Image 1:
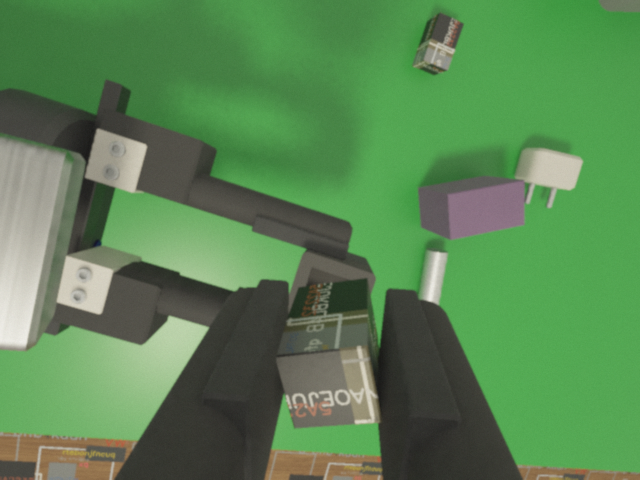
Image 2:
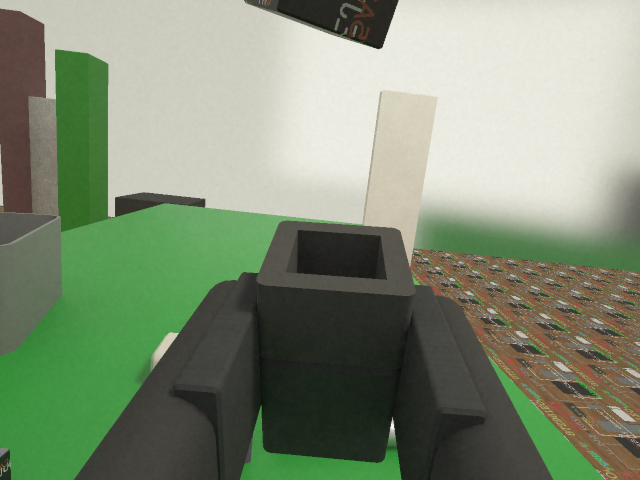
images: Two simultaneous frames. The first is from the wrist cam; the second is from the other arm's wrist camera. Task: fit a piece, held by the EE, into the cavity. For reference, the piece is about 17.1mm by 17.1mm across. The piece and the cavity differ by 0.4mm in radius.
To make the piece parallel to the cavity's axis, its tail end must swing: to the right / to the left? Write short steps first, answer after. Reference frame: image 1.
Tip at (339, 312)
20 mm back along its center line: (332, 362)
If it were straight, that would be at (338, 339)
The difference has a component of 6.4 px to the left
At about 4.96 px/mm, that's 6.4 / 4.96 = 1.3 mm
Its tail end leans asin(1.3 / 20) = 4° that way, so its tip points to the right
=> right

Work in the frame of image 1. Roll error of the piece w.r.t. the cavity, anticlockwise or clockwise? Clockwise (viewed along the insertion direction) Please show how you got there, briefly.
Across its tip, its midline runs from (306, 316) to (373, 308)
Matched to the cavity, that would run from (306, 301) to (371, 323)
So it's rolled about 29° anticlockwise
=> anticlockwise

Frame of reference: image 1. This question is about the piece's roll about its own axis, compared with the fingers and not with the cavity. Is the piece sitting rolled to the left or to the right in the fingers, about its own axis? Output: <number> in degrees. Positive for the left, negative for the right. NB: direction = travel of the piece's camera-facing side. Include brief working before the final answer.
Across its tip, its midline runs from (306, 316) to (373, 308)
Square in the fingers, that would run from (305, 309) to (373, 315)
So it's rolled about 14° to the left
=> 14

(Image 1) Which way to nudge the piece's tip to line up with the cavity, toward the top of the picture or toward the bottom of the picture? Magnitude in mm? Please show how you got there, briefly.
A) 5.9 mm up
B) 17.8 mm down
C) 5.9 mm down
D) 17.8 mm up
Tip at (339, 312), cavity at (328, 299)
Gap along the axis ≈ 38.7 mm
Pushed straight in, it lands at (339, 282)
Its miss has a component of 16.5 px toward the top of the picture
Scale that way ≈ 2.81 px/mm
Offset = 16.5 / 2.81 = 5.9 mm
=> C

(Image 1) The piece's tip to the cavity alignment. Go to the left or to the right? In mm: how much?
3.9 mm left

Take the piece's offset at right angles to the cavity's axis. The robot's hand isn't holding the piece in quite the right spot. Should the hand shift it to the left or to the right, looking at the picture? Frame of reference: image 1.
It should shift it to the left.

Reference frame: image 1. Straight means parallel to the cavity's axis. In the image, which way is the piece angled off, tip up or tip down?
Tip up

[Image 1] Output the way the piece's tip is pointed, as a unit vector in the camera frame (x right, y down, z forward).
[0.11, -0.35, 0.93]

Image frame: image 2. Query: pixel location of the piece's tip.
(309, 25)

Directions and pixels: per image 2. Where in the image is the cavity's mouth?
(337, 252)

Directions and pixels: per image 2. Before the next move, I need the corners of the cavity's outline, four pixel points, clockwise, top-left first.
(297, 229), (380, 235), (387, 279), (285, 272)

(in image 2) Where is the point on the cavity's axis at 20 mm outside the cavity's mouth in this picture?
(344, 150)

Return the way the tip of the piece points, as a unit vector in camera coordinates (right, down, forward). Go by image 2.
[-0.30, 0.85, 0.44]

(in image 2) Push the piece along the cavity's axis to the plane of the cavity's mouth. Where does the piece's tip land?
(304, 245)
